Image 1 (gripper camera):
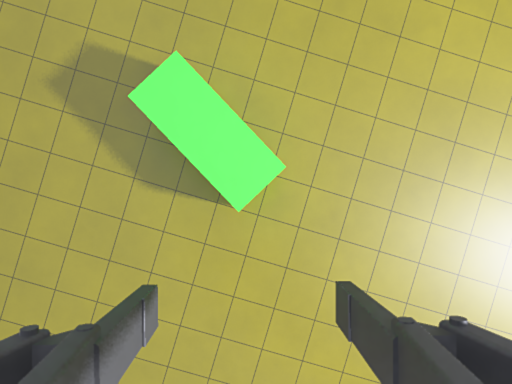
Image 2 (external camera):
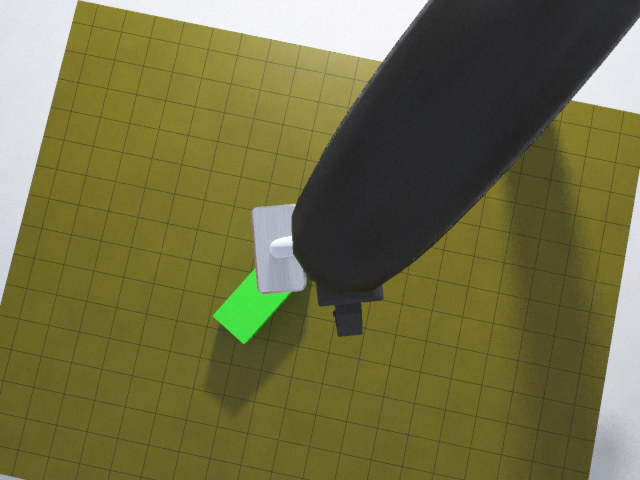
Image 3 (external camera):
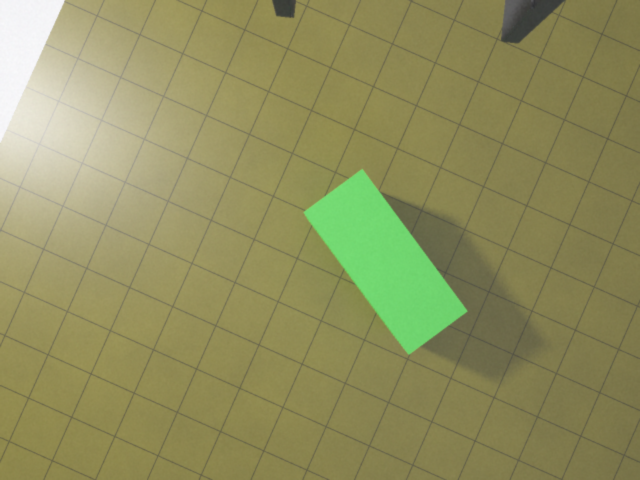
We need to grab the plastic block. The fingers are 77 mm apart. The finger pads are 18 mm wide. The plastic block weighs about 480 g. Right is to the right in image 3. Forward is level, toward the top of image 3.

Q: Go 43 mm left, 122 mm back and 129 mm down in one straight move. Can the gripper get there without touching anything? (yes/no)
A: yes
